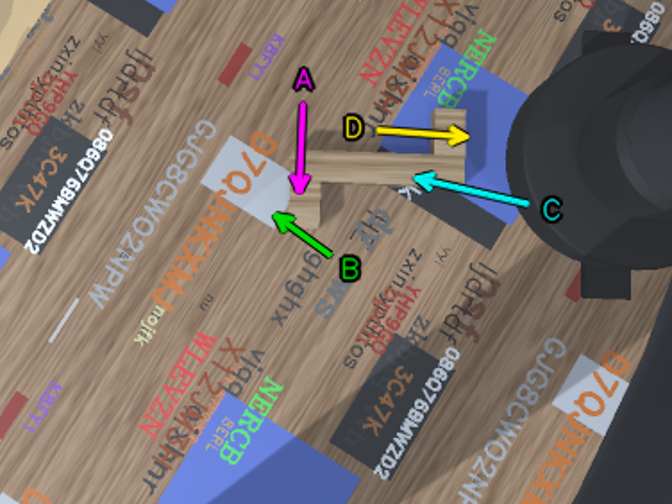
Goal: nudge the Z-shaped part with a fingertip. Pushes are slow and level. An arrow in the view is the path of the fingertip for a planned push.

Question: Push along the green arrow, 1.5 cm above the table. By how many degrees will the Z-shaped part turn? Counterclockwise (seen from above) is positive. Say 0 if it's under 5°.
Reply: -10

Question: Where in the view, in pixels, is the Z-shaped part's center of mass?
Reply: [376, 169]

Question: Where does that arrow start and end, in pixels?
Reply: From [329, 254] to [276, 216]
